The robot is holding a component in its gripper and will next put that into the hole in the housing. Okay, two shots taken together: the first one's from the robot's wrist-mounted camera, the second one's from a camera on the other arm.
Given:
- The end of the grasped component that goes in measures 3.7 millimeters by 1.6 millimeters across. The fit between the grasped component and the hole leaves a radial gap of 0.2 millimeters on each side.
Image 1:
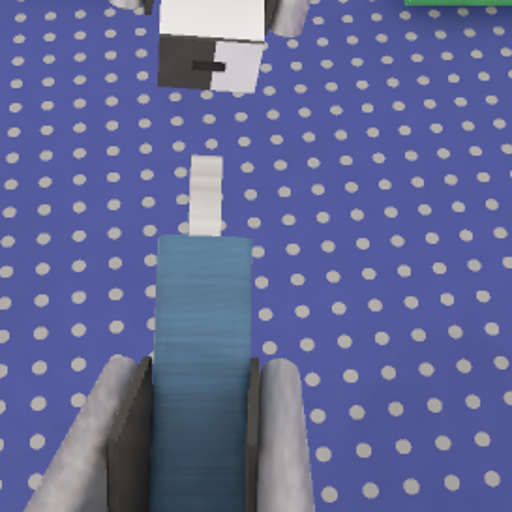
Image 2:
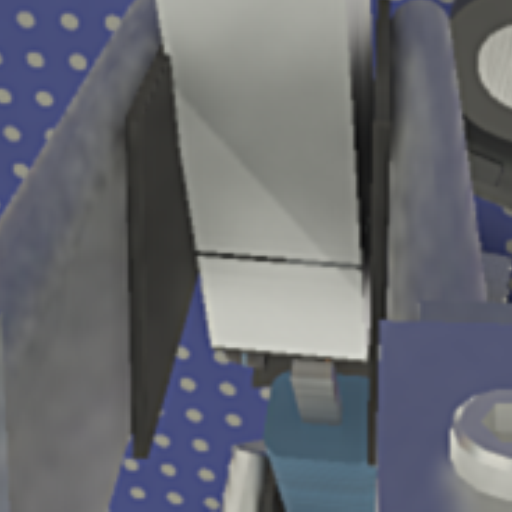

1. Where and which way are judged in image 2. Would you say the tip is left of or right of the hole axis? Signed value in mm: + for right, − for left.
+0.5
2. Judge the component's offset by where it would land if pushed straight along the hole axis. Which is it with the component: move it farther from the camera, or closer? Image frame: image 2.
Move it closer to the camera, 1.8 mm.
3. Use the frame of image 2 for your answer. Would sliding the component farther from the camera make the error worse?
Yes
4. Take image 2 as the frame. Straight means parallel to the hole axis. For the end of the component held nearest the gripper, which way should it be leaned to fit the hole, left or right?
left
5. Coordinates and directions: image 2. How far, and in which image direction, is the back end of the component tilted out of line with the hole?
3° to the right
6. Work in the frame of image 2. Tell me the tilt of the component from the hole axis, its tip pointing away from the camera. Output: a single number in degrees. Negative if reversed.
-11
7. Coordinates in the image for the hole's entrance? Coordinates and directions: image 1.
(208,66)
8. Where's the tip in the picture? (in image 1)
(206,157)
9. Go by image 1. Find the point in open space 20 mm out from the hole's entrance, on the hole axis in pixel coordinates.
(205,211)
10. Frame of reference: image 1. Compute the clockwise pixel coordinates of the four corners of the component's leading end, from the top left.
(191,154), (222,156), (221,160), (190,158)
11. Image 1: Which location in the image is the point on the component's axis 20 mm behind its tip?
(202,322)
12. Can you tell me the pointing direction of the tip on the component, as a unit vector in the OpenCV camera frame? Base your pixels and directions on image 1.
[0.01, -0.97, 0.22]
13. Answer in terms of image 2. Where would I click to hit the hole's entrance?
(299,302)
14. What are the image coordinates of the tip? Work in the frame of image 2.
(311,369)
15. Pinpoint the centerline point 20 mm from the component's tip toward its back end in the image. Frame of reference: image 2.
(331,453)
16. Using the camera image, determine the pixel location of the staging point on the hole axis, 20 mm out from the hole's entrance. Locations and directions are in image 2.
(313,440)
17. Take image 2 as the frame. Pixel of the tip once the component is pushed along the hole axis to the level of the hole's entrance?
(303,283)
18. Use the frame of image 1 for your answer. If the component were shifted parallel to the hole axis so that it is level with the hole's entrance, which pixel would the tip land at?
(208,75)
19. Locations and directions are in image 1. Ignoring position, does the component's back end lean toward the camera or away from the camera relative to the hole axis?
Away
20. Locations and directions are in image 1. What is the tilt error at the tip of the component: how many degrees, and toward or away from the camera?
11° toward the camera
